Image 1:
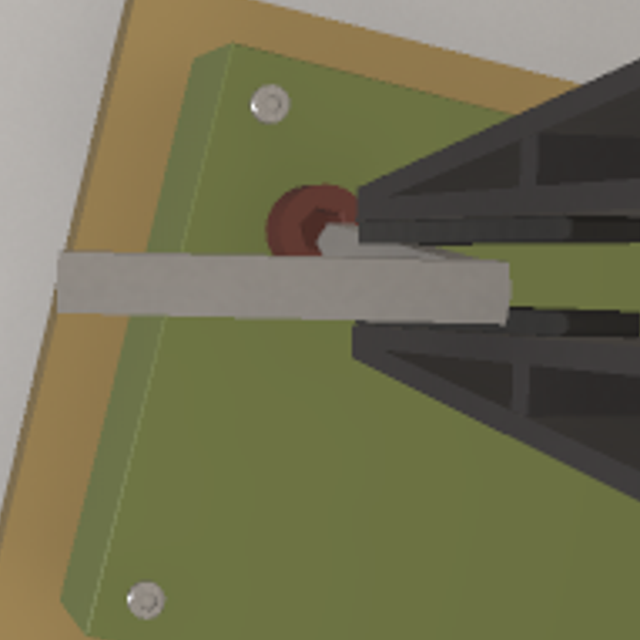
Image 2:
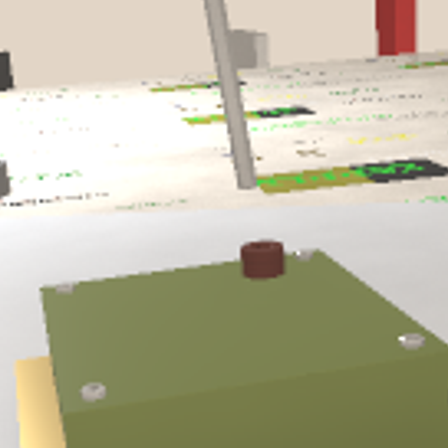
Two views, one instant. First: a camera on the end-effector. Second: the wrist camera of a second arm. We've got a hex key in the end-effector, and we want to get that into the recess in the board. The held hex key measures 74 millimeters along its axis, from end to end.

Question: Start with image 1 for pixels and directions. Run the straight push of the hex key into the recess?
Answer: No. Swing the hex key's rear end 2° up in the image and 10° farther from the camera, pivoting on its leading end. Turn it 13° clockwise, as seen from its rear end. Shift the hex key 1 mm up in the image and 2 mm farther from the camera. Then slide it straight in.
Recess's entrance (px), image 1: (325, 230)
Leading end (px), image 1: (338, 242)
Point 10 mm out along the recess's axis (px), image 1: (353, 230)
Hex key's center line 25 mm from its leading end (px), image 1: (370, 254)
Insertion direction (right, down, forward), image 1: [-0.07, -0.09, 0.99]
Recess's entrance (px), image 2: (262, 246)
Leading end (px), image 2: (248, 189)
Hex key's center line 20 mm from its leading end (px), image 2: (231, 96)
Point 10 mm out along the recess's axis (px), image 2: (259, 202)
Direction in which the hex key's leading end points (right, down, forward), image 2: [0.18, 0.96, 0.21]
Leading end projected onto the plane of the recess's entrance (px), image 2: (252, 245)
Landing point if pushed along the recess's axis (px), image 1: (302, 241)
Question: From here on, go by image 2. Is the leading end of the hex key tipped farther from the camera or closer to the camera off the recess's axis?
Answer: Closer
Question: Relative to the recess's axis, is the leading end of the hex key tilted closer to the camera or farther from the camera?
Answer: Closer
